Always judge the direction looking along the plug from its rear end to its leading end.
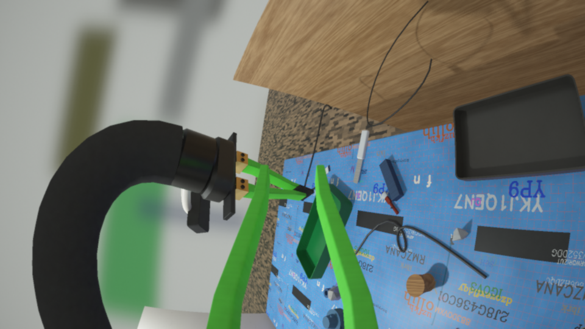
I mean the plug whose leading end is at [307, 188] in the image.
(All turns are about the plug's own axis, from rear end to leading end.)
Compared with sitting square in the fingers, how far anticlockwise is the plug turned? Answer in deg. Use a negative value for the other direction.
5
